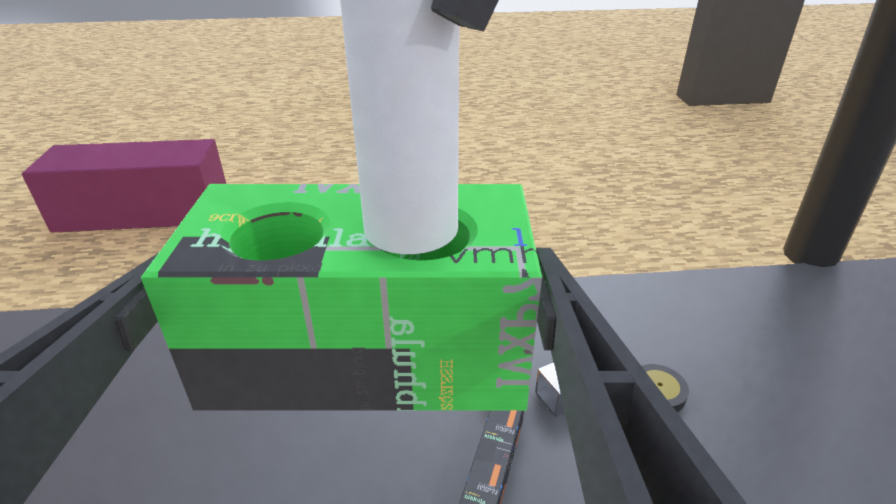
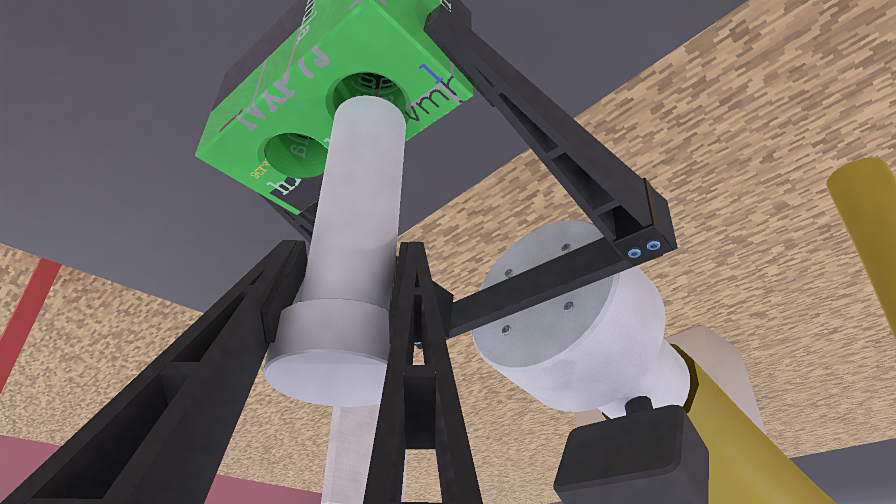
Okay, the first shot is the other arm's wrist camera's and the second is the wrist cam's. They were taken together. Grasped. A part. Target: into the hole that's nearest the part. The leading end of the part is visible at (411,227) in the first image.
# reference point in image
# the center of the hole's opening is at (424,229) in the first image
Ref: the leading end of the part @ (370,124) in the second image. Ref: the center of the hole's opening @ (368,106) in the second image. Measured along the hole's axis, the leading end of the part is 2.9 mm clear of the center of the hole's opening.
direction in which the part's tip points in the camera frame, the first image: [0.00, 0.82, 0.57]
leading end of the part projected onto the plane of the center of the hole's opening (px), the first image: (411,236)
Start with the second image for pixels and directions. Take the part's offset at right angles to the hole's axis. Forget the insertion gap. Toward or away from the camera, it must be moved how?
Toward the camera
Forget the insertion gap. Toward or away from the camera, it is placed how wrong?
Too far away from the camera
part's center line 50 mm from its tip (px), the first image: (401,19)
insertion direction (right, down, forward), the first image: [0.00, 0.82, 0.57]
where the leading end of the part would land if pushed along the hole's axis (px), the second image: (371,118)
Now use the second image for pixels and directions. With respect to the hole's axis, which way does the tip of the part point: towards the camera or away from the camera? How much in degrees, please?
0°
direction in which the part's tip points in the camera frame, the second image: [0.01, -0.82, 0.58]
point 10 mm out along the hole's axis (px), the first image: (422,195)
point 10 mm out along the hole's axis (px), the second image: (366,127)
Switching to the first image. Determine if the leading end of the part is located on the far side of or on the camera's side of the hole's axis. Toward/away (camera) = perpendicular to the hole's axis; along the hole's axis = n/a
camera's side
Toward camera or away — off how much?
3.5 mm toward the camera.
